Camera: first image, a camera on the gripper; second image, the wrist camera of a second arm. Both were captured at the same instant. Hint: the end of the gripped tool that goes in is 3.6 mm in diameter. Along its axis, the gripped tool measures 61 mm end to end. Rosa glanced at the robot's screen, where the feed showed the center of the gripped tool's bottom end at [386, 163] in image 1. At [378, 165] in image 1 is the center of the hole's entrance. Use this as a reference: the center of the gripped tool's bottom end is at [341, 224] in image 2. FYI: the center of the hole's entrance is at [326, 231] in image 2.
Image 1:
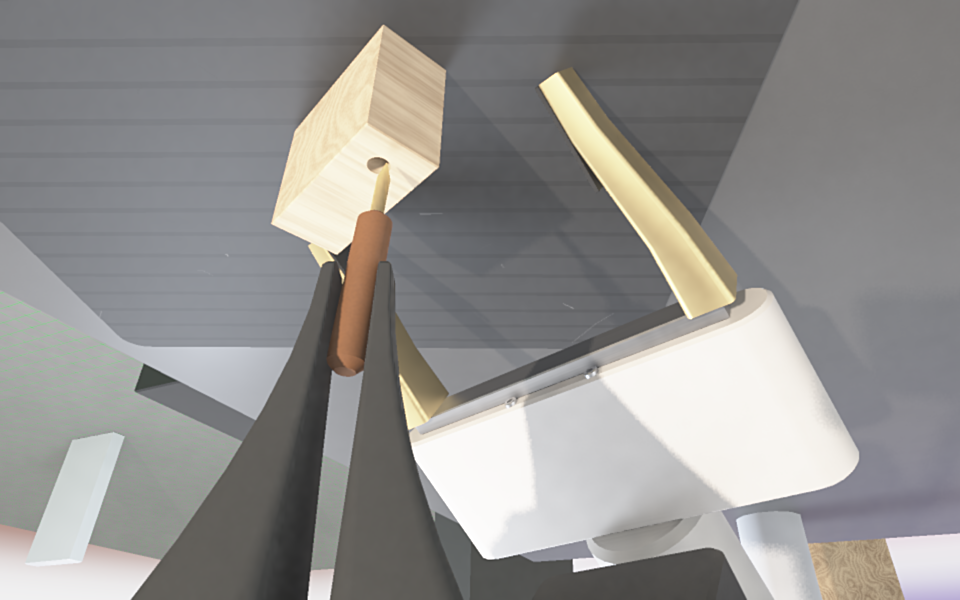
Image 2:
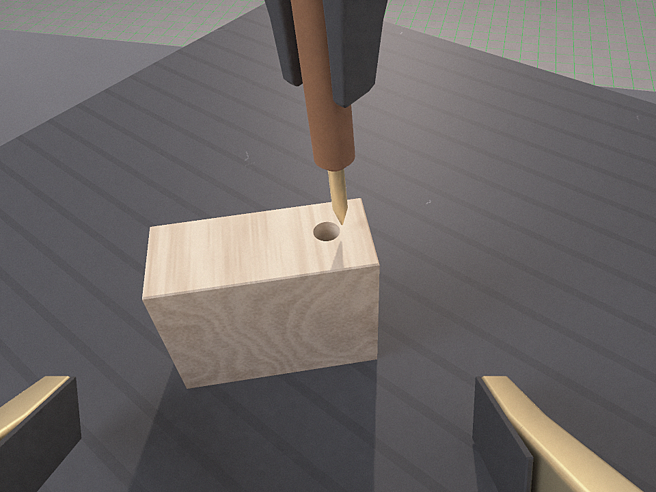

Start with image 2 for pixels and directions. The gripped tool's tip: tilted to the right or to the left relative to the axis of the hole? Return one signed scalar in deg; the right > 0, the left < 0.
3
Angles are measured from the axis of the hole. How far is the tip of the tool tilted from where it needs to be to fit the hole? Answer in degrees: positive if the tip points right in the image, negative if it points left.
+3°
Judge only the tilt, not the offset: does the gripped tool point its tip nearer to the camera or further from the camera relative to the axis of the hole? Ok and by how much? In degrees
2° nearer
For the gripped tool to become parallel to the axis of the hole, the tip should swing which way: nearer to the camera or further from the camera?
further
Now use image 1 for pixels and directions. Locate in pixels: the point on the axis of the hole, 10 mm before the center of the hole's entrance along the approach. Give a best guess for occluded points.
[374, 193]
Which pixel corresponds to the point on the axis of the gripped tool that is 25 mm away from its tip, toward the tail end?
[371, 239]
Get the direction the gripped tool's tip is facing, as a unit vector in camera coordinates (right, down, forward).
[0.07, -0.84, 0.53]
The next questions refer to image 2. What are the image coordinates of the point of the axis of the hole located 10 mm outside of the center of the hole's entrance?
[324, 200]
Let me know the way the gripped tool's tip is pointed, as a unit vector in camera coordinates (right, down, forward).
[0.10, 0.69, 0.72]
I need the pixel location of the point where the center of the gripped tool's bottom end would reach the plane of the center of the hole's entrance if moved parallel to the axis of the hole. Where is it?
[342, 230]
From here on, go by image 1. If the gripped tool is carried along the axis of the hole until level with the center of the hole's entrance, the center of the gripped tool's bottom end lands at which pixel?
[387, 158]
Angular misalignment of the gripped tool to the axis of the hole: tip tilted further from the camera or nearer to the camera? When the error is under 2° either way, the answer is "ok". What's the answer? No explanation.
ok
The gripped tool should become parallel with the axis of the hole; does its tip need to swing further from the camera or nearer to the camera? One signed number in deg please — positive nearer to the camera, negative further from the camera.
-1
